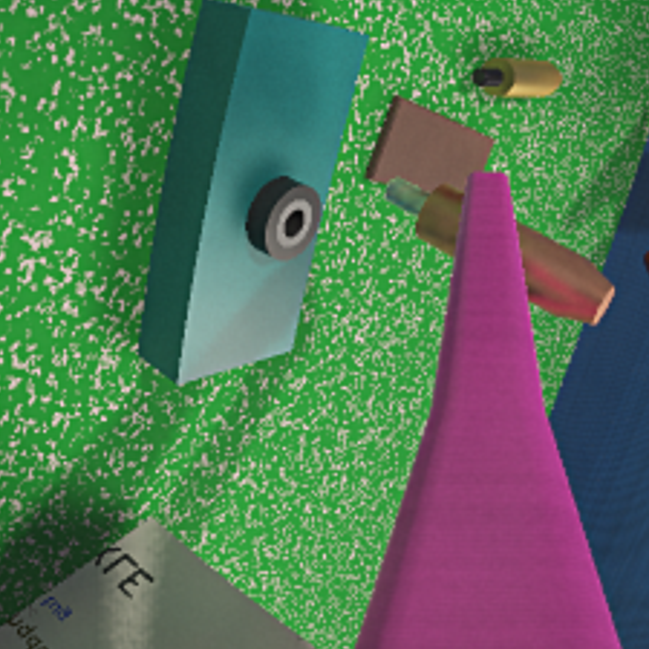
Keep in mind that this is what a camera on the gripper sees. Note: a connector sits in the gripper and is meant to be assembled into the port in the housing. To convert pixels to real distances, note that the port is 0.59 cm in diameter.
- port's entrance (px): [294, 223]
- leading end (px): [390, 187]
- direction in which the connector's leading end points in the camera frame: [-0.83, -0.46, 0.31]
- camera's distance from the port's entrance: 14.9 cm
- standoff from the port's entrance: 8.7 mm
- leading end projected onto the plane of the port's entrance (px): [357, 173]

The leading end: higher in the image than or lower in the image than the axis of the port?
higher

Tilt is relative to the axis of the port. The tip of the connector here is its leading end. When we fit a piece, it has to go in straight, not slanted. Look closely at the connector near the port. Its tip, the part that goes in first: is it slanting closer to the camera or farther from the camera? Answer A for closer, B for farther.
A

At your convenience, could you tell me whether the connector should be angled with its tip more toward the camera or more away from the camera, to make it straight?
Away

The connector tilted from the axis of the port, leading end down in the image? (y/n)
no

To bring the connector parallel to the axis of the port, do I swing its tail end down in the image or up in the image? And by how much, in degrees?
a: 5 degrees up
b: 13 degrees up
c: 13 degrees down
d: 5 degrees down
a

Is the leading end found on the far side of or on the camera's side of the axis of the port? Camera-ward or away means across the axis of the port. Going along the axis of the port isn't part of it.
far side

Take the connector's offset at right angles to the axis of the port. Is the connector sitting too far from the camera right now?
Yes
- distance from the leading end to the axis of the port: 19.3 mm
